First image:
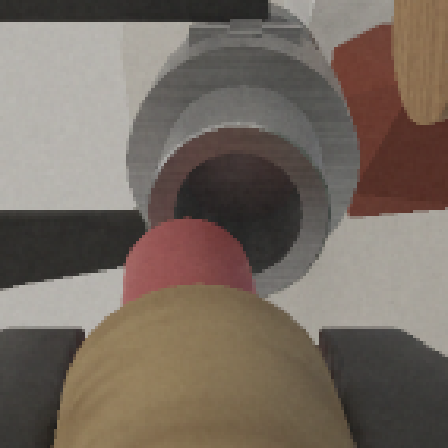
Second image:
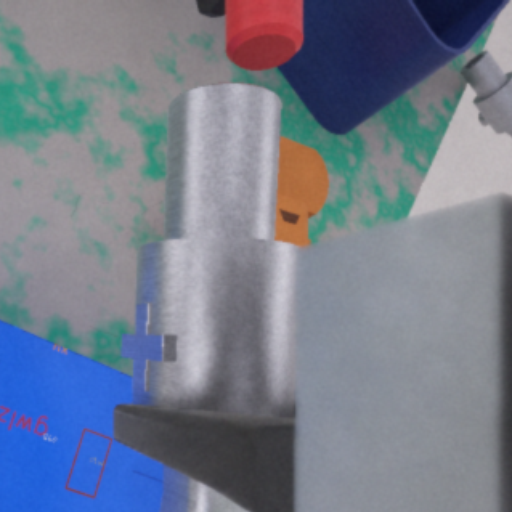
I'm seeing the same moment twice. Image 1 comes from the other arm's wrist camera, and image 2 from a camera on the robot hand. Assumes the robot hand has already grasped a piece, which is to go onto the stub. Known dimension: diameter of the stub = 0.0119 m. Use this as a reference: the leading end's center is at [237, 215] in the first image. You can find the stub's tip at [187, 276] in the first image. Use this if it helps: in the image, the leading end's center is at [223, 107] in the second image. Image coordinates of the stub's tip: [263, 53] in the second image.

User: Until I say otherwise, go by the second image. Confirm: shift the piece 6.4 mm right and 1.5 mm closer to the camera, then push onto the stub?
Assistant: Not yet. Tilt the piece's rear end 3° right and 4° closer to the camera, pivoting on its leading end. Then make that move, and push it straight on.
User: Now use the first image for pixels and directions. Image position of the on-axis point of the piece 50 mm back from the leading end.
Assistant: [246, 121]
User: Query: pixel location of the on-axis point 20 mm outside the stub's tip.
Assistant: [182, 219]
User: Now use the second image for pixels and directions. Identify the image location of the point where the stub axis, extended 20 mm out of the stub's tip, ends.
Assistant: [264, 178]
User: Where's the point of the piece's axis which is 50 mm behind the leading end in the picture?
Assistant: [210, 407]
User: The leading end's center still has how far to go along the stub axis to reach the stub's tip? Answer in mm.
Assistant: 7.2 mm
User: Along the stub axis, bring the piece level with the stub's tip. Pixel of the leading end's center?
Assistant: [223, 64]
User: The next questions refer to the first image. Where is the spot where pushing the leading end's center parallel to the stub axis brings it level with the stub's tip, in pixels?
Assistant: [242, 235]
